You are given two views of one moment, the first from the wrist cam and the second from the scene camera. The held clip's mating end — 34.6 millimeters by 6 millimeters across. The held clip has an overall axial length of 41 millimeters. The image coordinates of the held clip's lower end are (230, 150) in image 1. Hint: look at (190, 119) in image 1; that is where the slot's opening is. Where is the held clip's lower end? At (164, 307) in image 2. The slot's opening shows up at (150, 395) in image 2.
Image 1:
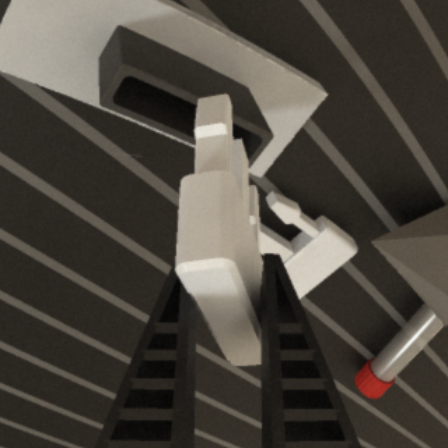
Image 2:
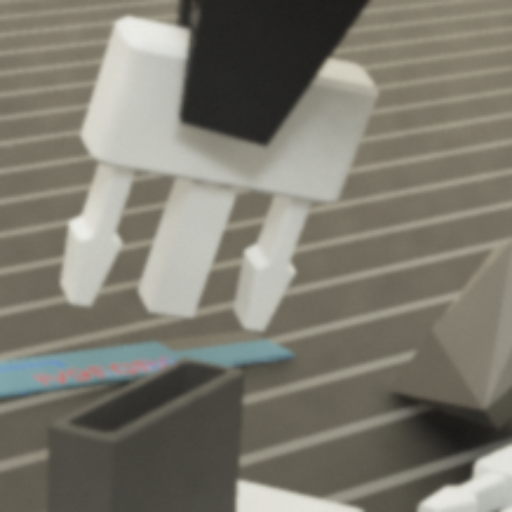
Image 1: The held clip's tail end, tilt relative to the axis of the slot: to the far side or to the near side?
Far side
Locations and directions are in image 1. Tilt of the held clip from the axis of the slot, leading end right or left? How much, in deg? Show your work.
Leading end at (230, 150)
30 mm back along its center line: (230, 270)
If it were straight, that would be at (265, 241)
The difference has a component of 42.1 px left
At about 5.72 px/mm, that's 42.1 / 5.72 = 7.4 mm
Its tail end leans asin(7.4 / 30) = 14° that way, so its leading end points right
Answer: Right, 14°
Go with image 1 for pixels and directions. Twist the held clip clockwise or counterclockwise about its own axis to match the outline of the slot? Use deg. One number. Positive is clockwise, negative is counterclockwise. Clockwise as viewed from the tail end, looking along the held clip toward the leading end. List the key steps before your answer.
Across its leading end, its midline runs from (216, 152) to (244, 148)
Matched to the slot, that would run from (222, 158) to (239, 142)
So it's rolled about 42° clockwise
Answer: -42
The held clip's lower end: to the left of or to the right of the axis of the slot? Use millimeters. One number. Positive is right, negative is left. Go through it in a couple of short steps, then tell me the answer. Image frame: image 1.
Leading end at (230, 150), slot at (190, 119)
Gap along the axis ≈ 11.5 mm
Pushed straight in, it lands at (220, 124)
Its miss has a component of 26.4 px right
Scale that way ≈ 4.5 px/mm
Offset = 26.4 / 4.5 = 5.9 mm
Answer: +5.9
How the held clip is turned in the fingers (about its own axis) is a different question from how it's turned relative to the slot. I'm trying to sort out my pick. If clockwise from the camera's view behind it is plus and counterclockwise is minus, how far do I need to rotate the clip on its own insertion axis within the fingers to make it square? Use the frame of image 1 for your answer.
13°
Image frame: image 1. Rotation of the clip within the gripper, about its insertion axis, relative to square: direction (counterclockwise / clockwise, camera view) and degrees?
counterclockwise, 13°
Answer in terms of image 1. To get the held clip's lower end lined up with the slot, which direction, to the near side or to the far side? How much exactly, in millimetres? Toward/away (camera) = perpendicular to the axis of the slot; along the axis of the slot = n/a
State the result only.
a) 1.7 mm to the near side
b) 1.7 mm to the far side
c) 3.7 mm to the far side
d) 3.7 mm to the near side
d
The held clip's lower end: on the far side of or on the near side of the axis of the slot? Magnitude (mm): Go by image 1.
Far side, 3.7 mm
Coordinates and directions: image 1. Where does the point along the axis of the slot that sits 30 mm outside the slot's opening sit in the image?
(214, 197)
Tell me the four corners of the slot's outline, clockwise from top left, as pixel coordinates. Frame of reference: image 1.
(126, 73), (265, 138), (247, 162), (109, 102)
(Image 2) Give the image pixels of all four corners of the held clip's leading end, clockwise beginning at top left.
(60, 282), (253, 310), (265, 331), (70, 303)
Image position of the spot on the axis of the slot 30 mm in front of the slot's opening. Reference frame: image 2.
(159, 193)
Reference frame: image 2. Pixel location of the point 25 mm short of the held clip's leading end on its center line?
(216, 155)
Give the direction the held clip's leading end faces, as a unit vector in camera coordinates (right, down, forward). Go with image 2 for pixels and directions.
[-0.34, 0.78, 0.52]
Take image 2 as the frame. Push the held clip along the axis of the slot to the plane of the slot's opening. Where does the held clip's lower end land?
(161, 381)
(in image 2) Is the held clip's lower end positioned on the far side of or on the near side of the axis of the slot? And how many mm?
Far side, 6.8 mm
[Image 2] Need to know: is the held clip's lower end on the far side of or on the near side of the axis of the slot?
Far side
